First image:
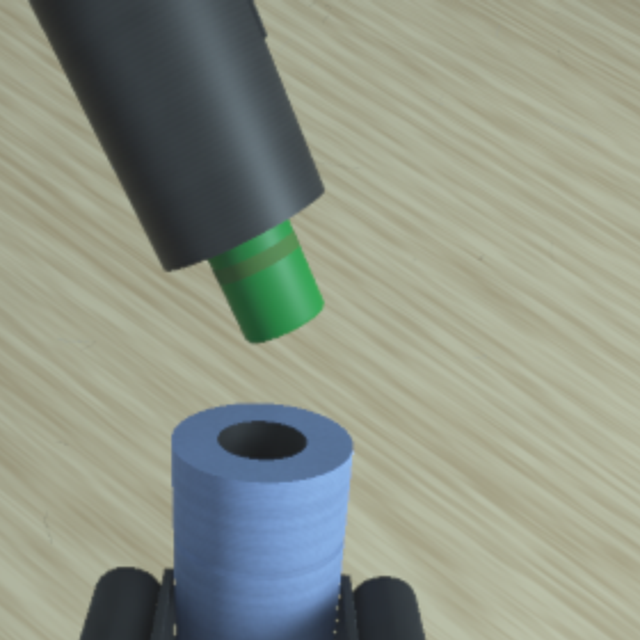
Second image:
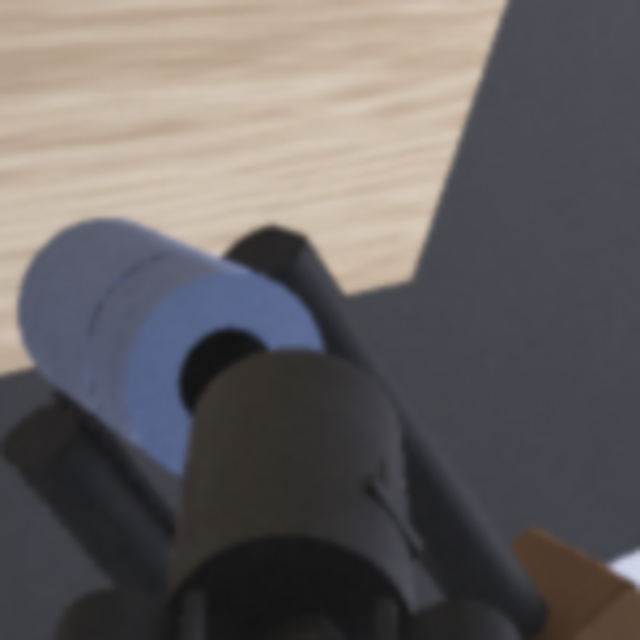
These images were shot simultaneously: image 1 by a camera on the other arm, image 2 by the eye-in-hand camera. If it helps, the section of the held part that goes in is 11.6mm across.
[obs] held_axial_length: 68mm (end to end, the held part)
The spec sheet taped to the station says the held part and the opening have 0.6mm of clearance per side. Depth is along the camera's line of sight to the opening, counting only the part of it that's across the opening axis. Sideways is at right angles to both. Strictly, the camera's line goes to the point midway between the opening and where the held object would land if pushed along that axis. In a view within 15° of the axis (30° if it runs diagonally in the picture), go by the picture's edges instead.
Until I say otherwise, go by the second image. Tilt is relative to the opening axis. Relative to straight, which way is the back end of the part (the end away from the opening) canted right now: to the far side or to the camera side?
Camera side

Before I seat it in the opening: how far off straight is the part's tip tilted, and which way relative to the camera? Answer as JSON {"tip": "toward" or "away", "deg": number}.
{"tip": "away", "deg": 15.5}

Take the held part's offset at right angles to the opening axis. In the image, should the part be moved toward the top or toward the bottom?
Bottom

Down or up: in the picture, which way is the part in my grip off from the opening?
up

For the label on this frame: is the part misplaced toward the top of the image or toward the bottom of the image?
Top

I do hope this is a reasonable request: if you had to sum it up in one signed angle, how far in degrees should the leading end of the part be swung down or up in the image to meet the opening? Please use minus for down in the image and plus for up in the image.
-23.1°

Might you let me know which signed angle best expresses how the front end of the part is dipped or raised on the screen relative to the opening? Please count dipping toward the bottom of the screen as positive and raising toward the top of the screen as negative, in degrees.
-23.1°
